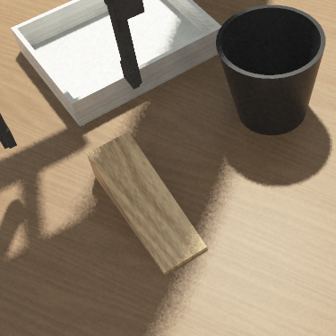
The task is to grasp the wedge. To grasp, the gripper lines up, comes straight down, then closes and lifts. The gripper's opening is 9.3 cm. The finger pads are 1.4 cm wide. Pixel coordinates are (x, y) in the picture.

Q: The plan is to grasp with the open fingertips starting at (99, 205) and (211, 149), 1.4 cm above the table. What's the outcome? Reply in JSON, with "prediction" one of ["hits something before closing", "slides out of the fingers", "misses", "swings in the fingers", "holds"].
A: {"prediction": "holds"}
